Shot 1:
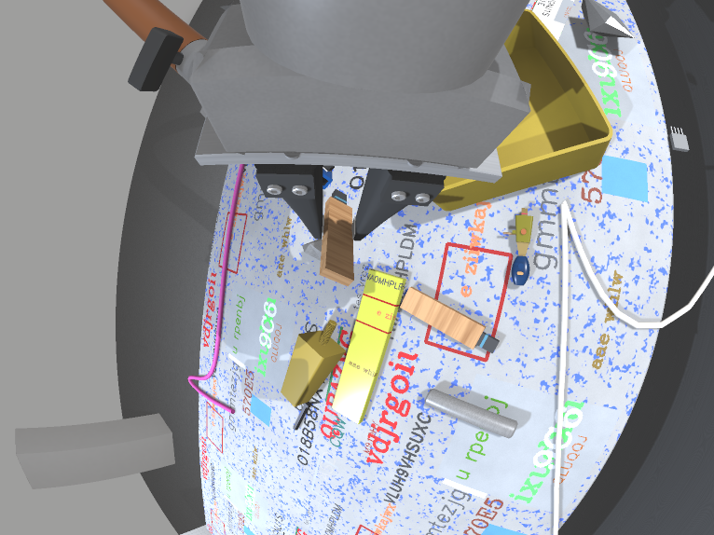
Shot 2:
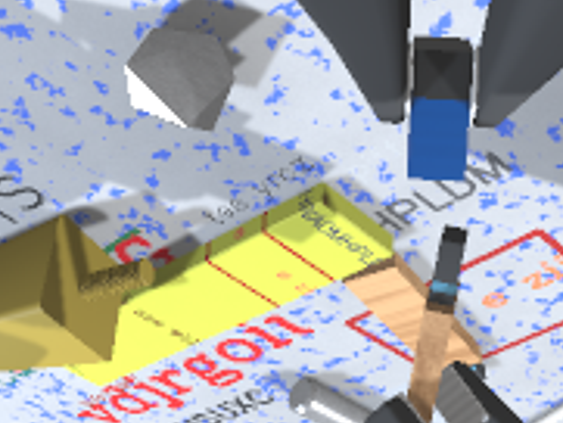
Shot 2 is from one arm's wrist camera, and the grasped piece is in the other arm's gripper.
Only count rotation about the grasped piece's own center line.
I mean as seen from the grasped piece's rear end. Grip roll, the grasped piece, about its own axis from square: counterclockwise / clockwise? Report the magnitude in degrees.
Clockwise, 29°

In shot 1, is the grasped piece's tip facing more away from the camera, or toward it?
Away

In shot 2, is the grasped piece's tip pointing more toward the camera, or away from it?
Toward

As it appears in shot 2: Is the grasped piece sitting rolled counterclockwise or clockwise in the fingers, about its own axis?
Counterclockwise
